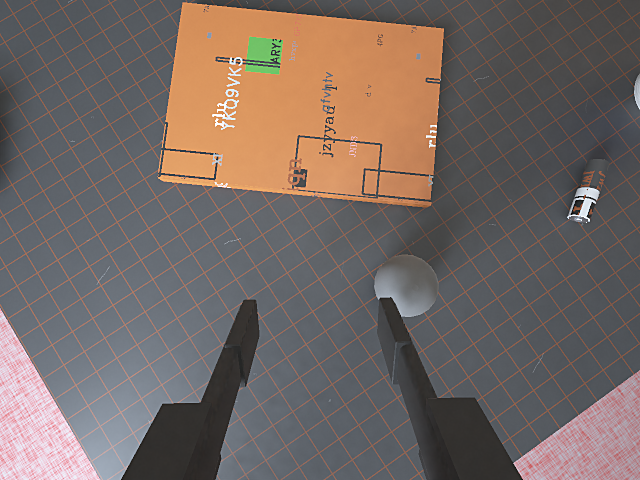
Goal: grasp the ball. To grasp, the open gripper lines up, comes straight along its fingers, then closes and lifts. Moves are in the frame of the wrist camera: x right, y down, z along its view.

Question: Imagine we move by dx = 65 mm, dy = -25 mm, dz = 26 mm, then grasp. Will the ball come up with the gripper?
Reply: Yes.

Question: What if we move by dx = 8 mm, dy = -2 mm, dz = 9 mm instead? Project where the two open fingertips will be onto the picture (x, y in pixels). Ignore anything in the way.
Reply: [272, 311] and [386, 309]

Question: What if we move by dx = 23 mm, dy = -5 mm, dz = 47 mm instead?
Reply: [300, 295] and [396, 294]
